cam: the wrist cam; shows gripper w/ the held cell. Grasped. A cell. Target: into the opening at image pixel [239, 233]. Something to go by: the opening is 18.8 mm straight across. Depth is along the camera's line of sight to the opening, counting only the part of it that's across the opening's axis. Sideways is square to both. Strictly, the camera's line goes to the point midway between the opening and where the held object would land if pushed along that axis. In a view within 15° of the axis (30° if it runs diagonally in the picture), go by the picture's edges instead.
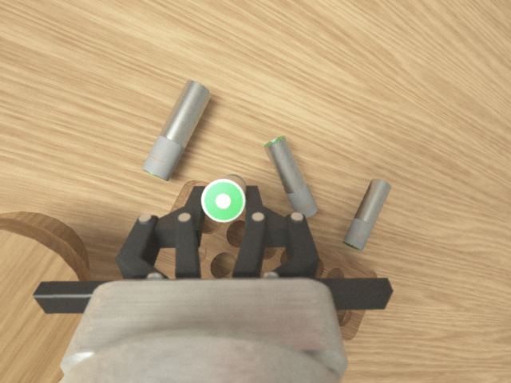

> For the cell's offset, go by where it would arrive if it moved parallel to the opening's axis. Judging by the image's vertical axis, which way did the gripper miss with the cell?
Up

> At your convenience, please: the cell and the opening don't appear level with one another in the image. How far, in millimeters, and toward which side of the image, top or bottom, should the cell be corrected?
Toward the bottom, 26.2 mm

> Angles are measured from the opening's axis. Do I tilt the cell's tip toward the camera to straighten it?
Yes.

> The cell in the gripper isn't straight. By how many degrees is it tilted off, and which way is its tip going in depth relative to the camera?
22°, tip away from the camera

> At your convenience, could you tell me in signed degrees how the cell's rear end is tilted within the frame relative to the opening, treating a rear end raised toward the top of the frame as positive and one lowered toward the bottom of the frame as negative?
-9°

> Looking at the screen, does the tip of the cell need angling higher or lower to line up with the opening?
Lower

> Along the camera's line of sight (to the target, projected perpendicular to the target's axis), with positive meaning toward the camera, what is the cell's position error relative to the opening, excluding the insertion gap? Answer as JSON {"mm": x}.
{"mm": 20.2}

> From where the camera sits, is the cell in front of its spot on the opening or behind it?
in front
